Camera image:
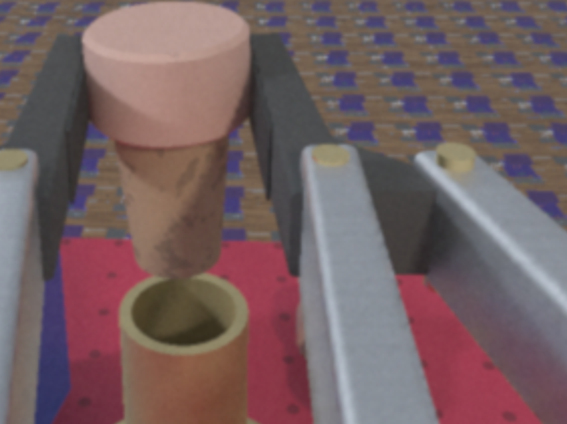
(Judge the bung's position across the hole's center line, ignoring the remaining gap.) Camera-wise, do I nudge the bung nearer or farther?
farther
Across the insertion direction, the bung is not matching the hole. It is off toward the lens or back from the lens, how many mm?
Toward the lens, 5.5 mm.
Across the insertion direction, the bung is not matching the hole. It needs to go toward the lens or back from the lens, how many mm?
Back from the lens, 5.5 mm.
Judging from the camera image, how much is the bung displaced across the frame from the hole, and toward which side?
0.8 mm toward the left
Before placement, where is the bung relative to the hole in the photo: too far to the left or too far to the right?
It's too far to the left.
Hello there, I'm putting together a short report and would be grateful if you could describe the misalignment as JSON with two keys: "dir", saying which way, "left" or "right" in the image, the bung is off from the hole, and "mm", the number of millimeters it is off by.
{"dir": "left", "mm": 0.8}
